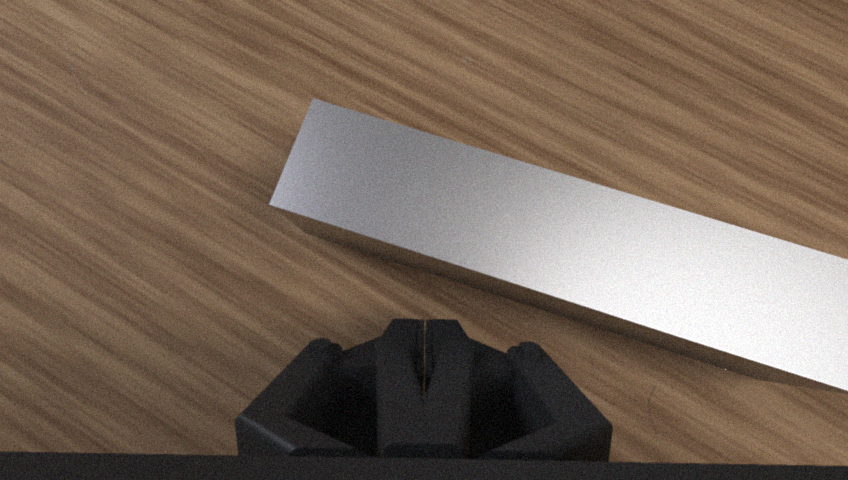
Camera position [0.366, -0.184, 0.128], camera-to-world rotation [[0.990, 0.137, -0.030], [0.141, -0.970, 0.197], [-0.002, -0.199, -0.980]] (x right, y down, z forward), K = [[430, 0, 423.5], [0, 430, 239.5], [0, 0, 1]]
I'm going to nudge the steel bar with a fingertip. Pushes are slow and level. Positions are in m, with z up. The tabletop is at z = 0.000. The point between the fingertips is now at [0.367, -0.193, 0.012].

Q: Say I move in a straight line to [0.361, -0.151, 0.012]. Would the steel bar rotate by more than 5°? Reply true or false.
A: true

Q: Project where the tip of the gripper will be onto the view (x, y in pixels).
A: [424, 206]

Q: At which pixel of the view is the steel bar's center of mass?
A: [551, 249]

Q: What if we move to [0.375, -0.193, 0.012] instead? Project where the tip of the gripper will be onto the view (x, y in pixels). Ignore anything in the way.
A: [453, 364]

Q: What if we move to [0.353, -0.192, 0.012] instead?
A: [371, 349]
